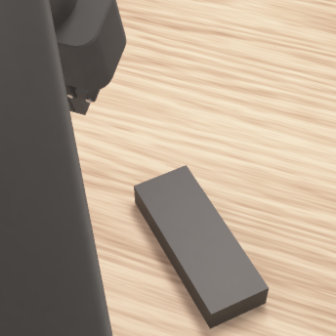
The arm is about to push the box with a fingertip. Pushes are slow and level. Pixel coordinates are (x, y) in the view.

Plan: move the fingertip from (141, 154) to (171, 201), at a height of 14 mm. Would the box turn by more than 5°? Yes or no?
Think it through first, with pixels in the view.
In the view, it goes mostly down.
The center of mass is at (197, 242).
The push's line passes through the center of mass.
Pushing down, through the center of mass, slides it with almost no turn.
Answer: No
